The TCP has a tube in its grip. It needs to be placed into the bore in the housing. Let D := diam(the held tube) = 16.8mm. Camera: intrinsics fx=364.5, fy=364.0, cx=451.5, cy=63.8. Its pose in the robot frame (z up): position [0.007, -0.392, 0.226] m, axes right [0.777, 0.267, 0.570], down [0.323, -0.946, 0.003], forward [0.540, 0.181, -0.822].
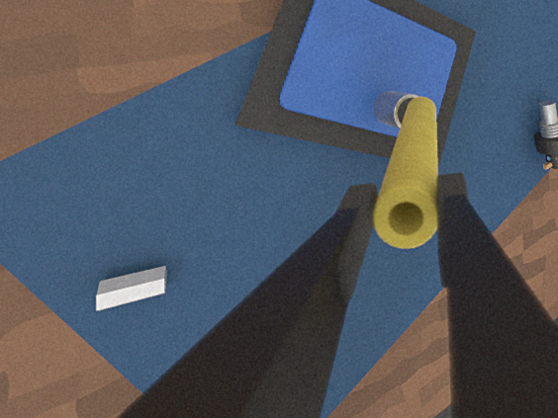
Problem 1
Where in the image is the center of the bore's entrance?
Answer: (411, 112)

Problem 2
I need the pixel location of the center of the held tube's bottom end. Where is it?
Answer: (421, 111)

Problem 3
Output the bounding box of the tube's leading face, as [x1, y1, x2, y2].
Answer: [406, 96, 436, 125]

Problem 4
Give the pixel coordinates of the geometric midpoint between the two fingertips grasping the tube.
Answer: (407, 192)

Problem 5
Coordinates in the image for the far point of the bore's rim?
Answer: (423, 115)

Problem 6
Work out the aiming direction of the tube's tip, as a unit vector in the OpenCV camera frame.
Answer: [-0.05, -0.11, 0.99]

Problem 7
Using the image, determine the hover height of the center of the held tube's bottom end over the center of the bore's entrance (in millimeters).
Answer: 7 mm

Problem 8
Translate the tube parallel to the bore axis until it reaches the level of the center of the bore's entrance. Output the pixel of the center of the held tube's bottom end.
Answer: (415, 109)

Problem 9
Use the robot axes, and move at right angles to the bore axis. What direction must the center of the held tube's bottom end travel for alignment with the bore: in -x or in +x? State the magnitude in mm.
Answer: -x, 2 mm

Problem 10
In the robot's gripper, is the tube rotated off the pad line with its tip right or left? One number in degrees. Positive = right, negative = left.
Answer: 0

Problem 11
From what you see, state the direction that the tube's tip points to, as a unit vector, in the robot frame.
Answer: [0.46, 0.27, -0.84]

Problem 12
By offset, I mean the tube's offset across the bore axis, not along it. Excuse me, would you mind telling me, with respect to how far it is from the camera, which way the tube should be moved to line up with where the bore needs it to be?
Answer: Nearer the camera

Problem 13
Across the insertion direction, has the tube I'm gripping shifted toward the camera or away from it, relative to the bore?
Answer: It has shifted away from the camera.

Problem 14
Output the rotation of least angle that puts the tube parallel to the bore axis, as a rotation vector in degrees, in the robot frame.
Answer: [-16, 28, 0]

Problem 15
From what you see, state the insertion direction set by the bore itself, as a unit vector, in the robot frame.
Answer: [0.00, 0.00, -1.00]

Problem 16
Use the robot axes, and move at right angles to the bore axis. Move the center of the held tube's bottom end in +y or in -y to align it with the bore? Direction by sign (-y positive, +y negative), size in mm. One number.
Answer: 2

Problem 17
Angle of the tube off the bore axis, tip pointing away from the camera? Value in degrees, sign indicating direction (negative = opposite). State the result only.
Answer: 30

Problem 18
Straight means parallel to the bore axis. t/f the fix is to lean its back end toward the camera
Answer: false

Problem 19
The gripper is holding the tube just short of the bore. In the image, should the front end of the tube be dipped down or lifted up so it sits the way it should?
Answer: down
